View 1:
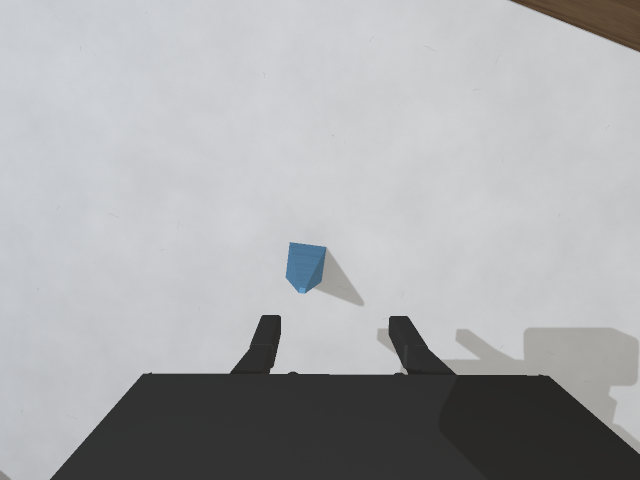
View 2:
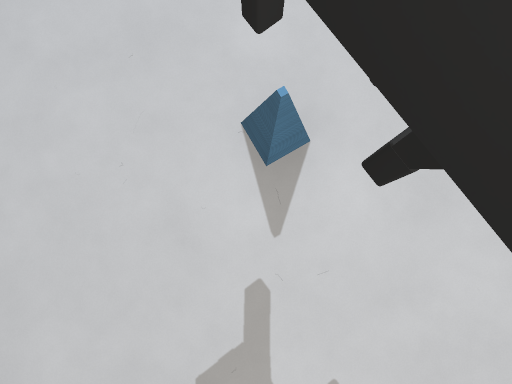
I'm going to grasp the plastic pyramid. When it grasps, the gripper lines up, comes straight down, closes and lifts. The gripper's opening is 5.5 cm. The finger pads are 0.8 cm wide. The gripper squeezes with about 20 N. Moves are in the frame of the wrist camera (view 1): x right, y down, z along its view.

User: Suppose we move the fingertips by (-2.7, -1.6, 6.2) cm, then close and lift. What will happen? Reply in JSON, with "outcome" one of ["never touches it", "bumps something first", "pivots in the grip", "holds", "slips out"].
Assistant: {"outcome": "holds"}

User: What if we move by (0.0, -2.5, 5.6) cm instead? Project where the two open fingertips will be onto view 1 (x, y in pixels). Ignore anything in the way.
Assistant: (291, 267) and (371, 267)

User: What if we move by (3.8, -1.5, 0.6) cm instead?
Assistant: (353, 293) and (457, 294)

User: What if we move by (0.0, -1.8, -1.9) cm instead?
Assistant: (276, 295) and (397, 296)

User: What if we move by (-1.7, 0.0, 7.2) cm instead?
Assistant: (270, 299) and (344, 299)

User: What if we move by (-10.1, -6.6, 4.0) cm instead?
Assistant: (130, 204) and (216, 205)

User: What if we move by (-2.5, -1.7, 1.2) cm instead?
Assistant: (239, 288) and (339, 289)

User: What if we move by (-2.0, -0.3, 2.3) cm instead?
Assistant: (251, 309) and (345, 310)
